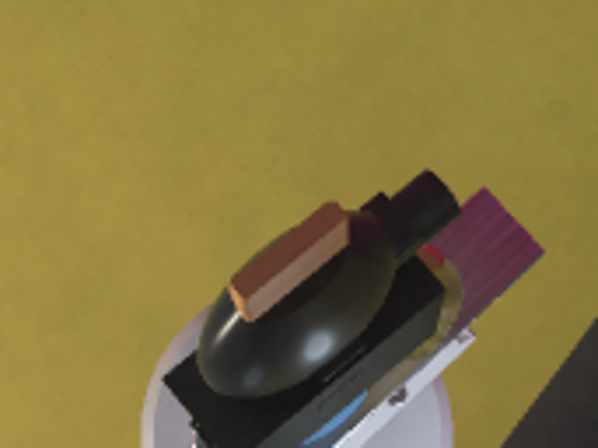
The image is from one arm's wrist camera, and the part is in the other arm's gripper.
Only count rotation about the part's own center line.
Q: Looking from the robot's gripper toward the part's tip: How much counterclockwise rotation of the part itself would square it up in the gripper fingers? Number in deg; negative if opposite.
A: -3
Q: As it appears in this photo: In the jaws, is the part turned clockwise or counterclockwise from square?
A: Clockwise
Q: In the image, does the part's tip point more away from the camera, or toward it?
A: Toward
